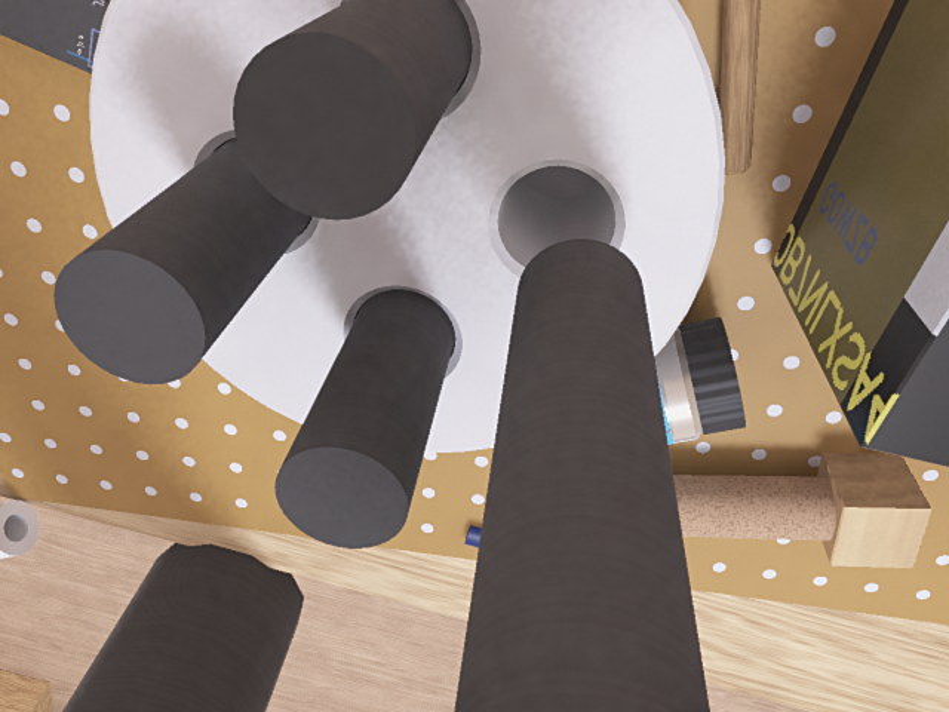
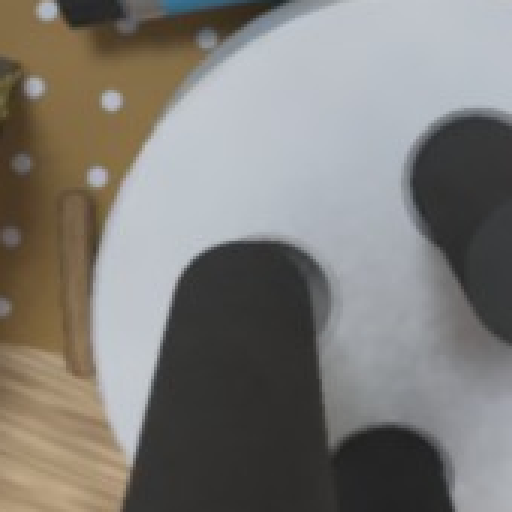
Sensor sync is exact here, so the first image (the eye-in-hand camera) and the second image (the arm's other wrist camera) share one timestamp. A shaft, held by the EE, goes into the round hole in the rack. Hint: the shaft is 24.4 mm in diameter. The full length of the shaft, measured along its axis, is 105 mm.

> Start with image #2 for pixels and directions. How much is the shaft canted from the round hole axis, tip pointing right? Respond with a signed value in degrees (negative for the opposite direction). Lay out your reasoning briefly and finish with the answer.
Tip at [241, 307]
50 mm back along its center line: [234, 434]
If it were straight, that would be at [234, 434]
The difference has a component of 0.0 px right
At about 7.61 px/mm, that's 0.0 / 7.61 = 0.0 mm
Its back end leans asin(0.0 / 50) = 0° that way
So: 0

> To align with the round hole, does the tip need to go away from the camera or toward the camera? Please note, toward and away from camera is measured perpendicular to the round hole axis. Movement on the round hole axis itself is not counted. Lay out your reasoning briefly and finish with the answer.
Image #2: tip at [241, 307], round hole at [267, 305]
Image #1: tip at [579, 296], round hole at [555, 226]
Let g be the gap along the axis, d the offset away from image #2's camera, and s the offset to the right in image #2
s ≈ -4.6 mm
In image #2 it looks 0.3 mm out along the axis: 0.33 g + 0.94 d + 0.03 s = 0.3
In image #1 it looks 13.2 mm out along the axis: 0.39 g - 0.91 d + 0.12 s = 13.2
Solving: g = 20.0 mm, d = -6.5 mm
So: away

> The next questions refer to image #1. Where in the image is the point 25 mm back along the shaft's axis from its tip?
[579, 367]

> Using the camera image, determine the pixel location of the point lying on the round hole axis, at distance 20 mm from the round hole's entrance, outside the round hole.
[553, 267]

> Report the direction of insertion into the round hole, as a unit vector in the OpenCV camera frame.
[0.12, -0.53, 0.84]

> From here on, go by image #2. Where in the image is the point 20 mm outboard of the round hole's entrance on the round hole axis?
[267, 343]

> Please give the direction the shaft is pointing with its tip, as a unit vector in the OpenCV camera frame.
[0.00, -0.50, 0.87]

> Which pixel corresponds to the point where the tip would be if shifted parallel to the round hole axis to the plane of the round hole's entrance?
[243, 273]

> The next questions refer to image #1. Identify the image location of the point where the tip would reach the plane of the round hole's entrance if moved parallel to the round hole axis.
[579, 253]

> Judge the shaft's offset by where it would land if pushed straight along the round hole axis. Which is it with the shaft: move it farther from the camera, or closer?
Move it closer to the camera, 6.1 mm.
